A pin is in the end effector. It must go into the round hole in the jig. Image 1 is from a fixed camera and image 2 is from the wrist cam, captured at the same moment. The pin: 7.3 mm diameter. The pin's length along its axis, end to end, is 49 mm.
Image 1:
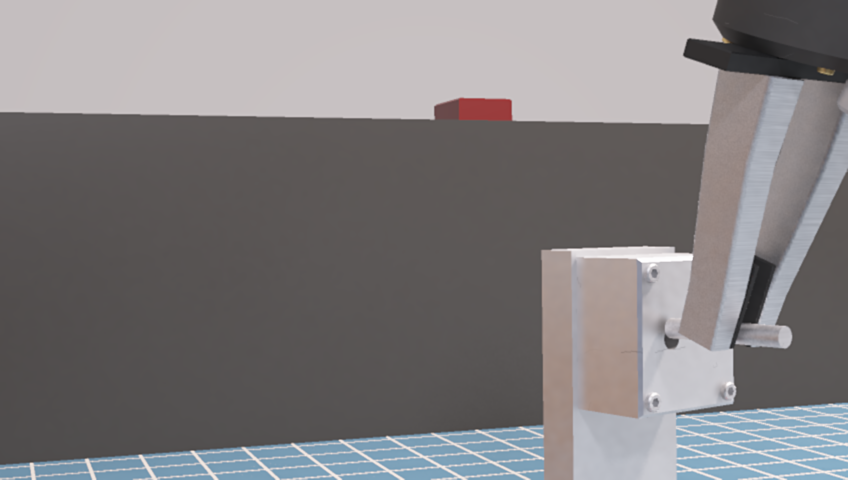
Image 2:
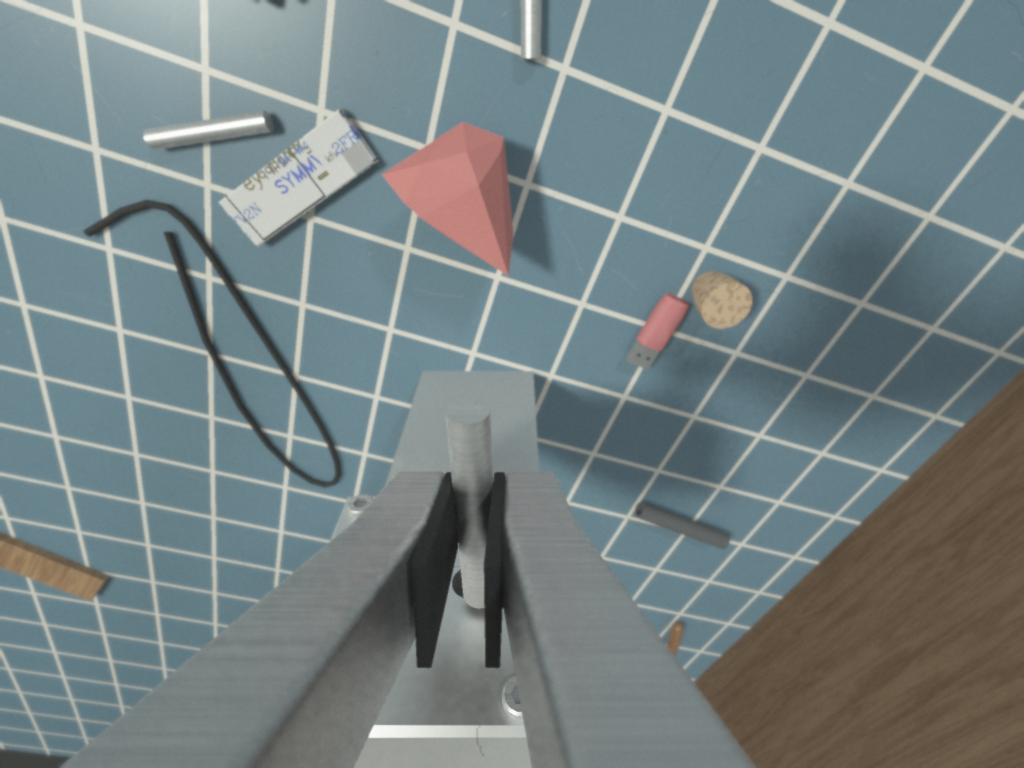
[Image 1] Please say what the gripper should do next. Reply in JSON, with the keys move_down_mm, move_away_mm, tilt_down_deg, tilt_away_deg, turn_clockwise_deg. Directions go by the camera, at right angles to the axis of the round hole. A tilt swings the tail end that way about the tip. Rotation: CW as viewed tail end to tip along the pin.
{"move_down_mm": 3.8, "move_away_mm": 3.1, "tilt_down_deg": 0, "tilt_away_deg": 0, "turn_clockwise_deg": 0}

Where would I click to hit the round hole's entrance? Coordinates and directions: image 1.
x=671, y=338

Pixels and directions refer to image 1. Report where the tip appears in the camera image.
x=671, y=328

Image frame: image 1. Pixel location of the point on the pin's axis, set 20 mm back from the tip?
x=715, y=331

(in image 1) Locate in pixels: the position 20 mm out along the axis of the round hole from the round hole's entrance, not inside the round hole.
x=715, y=342

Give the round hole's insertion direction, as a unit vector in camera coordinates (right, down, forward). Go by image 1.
[-0.61, 0.00, 0.79]

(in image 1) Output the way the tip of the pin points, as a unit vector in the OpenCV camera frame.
[-0.61, 0.00, 0.79]

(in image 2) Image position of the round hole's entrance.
x=470, y=581

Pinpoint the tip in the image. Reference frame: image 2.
x=480, y=592

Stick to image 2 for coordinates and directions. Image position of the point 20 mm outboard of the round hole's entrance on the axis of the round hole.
x=465, y=521

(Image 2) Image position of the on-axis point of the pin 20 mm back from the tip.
x=476, y=530

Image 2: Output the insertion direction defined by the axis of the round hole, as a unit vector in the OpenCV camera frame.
[0.00, 0.84, 0.54]

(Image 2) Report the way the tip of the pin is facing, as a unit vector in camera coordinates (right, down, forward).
[0.00, 0.84, 0.54]

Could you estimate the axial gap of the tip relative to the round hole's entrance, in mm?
2

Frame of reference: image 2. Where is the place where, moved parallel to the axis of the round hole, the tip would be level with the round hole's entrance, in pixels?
x=480, y=598

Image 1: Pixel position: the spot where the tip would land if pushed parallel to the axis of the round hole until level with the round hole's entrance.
x=666, y=327
